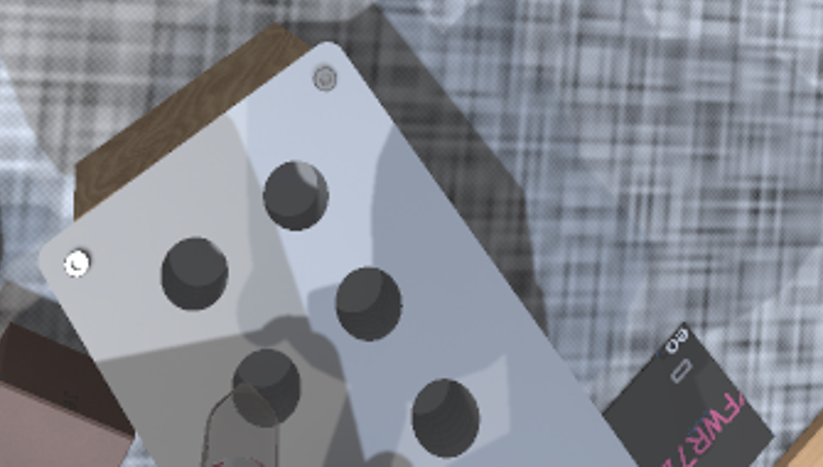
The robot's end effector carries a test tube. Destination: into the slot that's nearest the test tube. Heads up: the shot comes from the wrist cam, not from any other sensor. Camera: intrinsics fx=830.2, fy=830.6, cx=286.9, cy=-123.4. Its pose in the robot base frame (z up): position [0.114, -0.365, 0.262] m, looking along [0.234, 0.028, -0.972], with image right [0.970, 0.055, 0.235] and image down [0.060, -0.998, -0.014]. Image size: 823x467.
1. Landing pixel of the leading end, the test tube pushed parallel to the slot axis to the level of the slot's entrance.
[244, 368]

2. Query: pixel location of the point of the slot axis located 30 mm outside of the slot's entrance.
[275, 465]

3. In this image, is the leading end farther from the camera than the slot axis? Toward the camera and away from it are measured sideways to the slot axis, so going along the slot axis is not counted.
no

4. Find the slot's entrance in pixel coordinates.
[266, 387]

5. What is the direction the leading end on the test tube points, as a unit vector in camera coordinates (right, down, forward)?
[-0.01, 0.02, 1.00]

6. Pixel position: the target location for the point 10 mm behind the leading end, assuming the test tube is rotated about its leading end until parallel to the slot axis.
[245, 414]

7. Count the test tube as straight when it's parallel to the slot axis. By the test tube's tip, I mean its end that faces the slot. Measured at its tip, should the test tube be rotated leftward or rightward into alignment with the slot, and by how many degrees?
Leftward, 4°

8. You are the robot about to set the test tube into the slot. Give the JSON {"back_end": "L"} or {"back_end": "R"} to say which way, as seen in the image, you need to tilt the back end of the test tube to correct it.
{"back_end": "R"}

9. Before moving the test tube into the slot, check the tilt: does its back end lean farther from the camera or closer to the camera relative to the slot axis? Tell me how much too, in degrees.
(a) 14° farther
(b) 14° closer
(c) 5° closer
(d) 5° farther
a

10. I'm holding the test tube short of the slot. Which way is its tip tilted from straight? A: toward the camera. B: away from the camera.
A

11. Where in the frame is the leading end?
[245, 390]

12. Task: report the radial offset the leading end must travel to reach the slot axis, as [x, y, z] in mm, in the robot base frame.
[3.5, -2.5, 1.3]

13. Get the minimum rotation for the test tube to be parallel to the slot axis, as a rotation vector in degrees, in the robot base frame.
[-14, 2, -3]

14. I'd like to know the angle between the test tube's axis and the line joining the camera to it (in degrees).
31°

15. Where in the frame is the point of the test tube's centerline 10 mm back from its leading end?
[242, 434]

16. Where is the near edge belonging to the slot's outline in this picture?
[263, 349]

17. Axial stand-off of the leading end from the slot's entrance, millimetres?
11 mm

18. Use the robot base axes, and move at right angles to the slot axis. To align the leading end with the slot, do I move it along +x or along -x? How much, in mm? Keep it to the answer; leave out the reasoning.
+x, 4 mm
